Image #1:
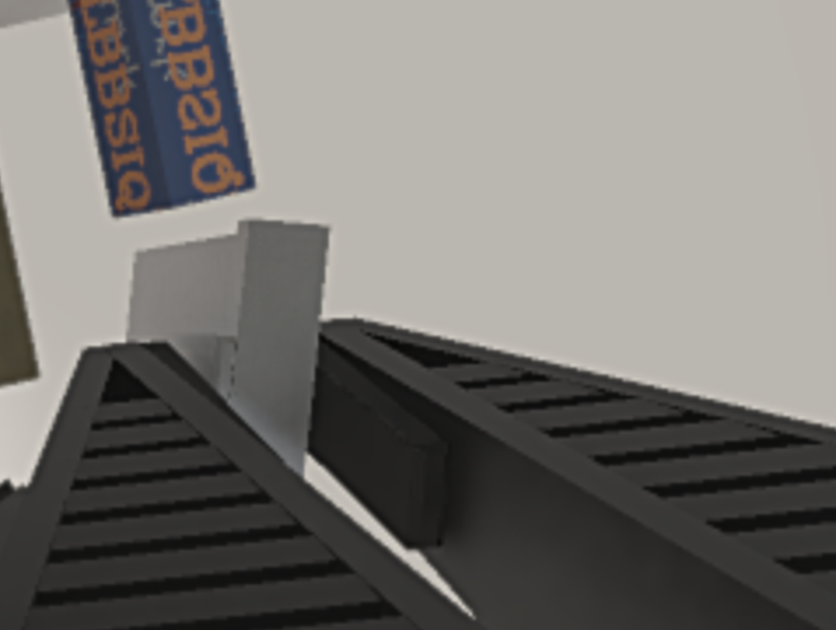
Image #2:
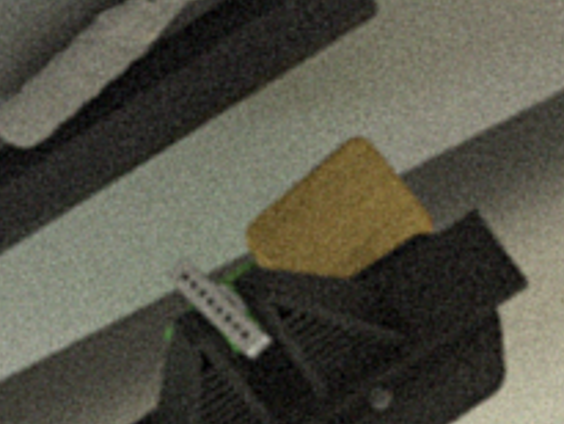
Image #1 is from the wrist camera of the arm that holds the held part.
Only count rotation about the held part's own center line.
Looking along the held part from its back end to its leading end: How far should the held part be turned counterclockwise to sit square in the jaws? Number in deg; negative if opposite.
12
